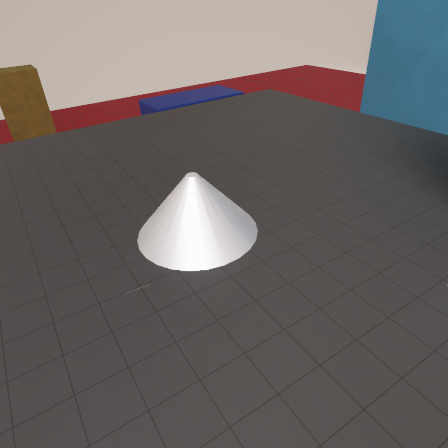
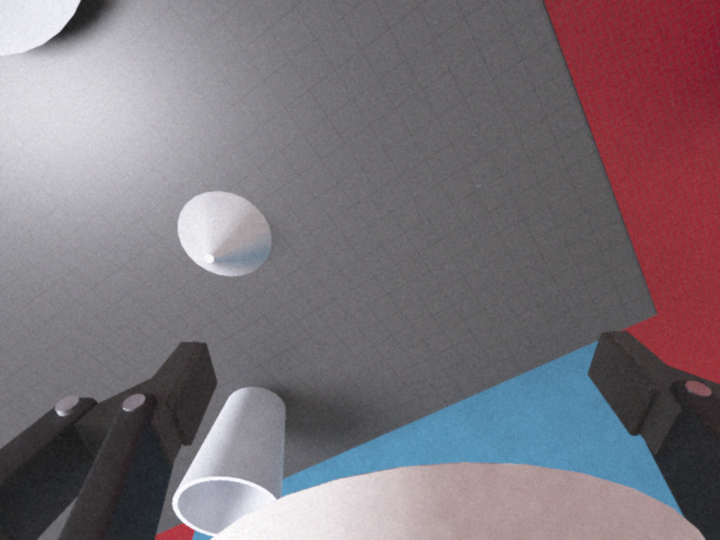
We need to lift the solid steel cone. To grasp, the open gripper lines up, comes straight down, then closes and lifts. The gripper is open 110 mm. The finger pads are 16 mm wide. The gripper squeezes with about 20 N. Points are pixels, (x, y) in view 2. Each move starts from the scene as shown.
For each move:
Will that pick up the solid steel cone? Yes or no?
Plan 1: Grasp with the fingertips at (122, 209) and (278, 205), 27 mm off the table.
No
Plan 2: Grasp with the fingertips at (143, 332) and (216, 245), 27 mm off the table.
No
